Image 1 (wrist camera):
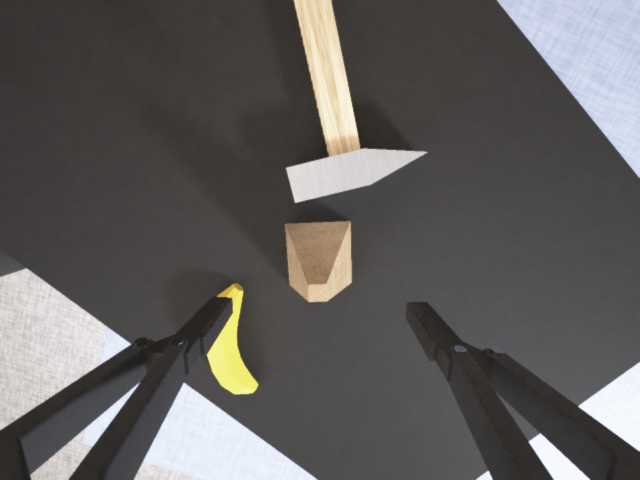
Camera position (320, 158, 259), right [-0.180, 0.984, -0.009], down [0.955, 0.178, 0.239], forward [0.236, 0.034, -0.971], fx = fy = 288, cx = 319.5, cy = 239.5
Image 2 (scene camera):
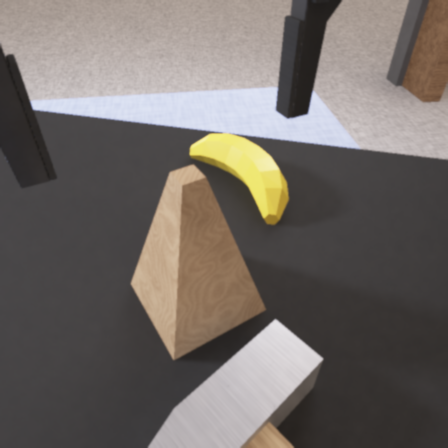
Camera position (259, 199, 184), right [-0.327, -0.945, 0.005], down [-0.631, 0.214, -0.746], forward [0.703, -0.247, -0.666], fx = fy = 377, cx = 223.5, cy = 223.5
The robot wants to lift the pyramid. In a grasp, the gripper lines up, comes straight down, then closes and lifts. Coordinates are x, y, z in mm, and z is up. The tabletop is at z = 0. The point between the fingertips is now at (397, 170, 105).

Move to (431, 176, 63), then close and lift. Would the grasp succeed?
No.

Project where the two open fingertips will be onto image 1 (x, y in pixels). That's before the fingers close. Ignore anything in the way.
(253, 321) and (387, 324)

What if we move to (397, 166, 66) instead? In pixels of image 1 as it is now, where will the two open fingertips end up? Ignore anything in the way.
(243, 279) and (385, 283)

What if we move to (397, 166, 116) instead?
(220, 312) and (404, 317)

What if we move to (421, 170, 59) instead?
(247, 306) and (381, 309)

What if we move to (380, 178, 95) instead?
(253, 274) and (420, 278)

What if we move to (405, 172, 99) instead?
(238, 312) and (403, 316)

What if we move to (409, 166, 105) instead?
(225, 321) and (395, 325)

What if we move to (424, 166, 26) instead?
(252, 291) and (368, 294)

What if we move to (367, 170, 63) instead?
(255, 239) and (399, 242)
